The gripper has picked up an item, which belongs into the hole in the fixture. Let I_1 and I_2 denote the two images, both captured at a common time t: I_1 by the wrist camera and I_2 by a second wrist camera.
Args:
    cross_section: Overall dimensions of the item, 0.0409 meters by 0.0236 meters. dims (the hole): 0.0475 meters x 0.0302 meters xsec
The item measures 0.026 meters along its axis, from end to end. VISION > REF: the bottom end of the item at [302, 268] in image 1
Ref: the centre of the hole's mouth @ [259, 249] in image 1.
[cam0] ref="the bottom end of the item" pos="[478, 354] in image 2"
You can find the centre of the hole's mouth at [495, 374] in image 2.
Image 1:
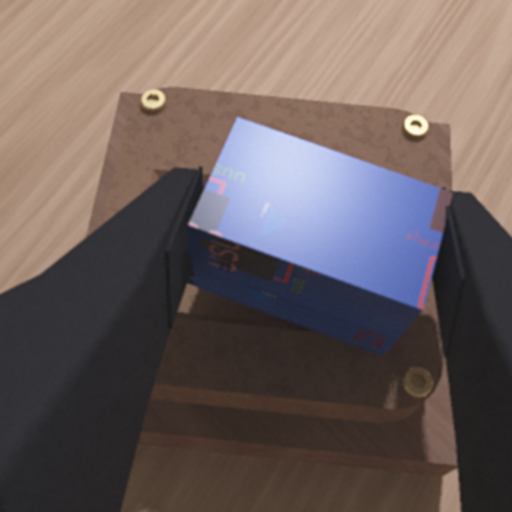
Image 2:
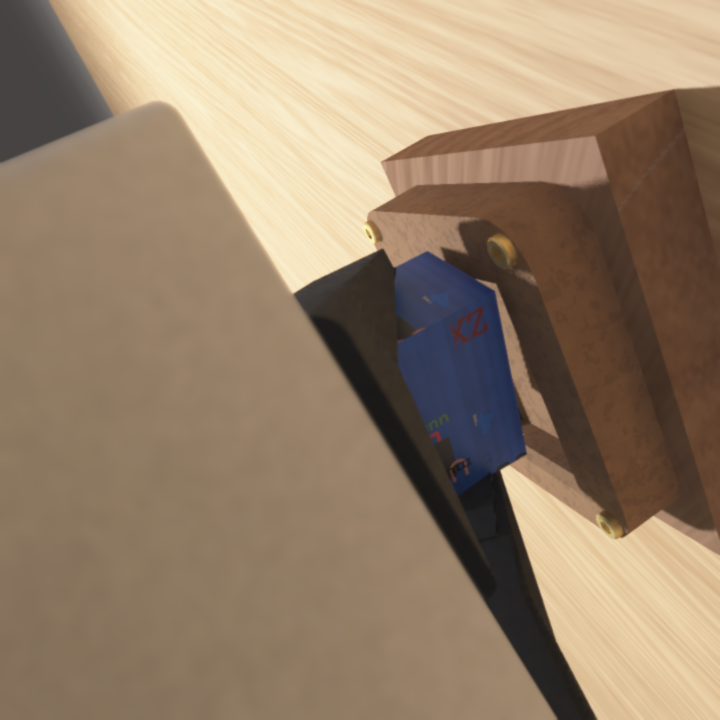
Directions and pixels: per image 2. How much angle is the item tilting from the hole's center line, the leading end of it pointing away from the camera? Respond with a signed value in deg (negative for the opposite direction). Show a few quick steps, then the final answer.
If it were straight, the item would be seen about 71° from end-on
It's seen about 69° from end-on
Its rear end leans 71 - 69 = 2° closer to the camera, so its leading end points farther from the camera
=> +2
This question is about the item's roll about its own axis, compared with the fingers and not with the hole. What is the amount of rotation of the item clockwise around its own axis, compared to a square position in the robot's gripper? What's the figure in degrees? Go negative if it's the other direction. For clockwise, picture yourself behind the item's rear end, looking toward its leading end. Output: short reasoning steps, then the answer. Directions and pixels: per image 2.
Across its leading end, its midline runs from [458, 269] to [494, 425]
Square in the fingers, that would run from [446, 264] to [506, 434]
So it's rolled about 13° clockwise
=> +13
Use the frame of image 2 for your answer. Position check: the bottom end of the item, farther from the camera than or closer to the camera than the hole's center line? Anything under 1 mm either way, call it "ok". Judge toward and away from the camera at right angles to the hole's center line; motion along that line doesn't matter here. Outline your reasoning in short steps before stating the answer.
Image 2: leading end at [478, 354], hole at [495, 374]
Image 1: leading end at [302, 268], hole at [259, 249]
Let g be the gap along the axis, d the offset away from image 2's camera, and s the offset downward in image 2
s ≈ -5.7 mm
In image 2 it looks 0.6 mm out along the axis: 0.94 g + 0.33 d + 0.01 s = 0.6
In image 1 it looks -3.3 mm out along the axis: 0.42 g + 0.81 d - 0.4 s = -3.3
Solving: g = 3.8 mm, d = -8.9 mm
=> Closer
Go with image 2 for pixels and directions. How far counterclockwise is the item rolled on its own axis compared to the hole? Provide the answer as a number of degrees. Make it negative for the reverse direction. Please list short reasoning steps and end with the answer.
Across its leading end, its midline runs from [458, 269] to [494, 425]
Matched to the hole, that would run from [445, 263] to [507, 435]
So it's rolled about 14° clockwise
=> -14
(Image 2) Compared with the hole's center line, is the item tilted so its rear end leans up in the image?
Yes
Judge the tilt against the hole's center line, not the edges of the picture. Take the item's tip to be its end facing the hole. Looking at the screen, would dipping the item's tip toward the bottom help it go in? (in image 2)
No
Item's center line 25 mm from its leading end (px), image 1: [323, 211]
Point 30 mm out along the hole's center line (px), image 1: [264, 177]
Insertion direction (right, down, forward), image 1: [-0.03, 0.47, 0.88]
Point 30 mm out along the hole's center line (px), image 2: [382, 448]
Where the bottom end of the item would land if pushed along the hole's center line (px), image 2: [493, 344]
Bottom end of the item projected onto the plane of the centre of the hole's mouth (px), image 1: [300, 275]
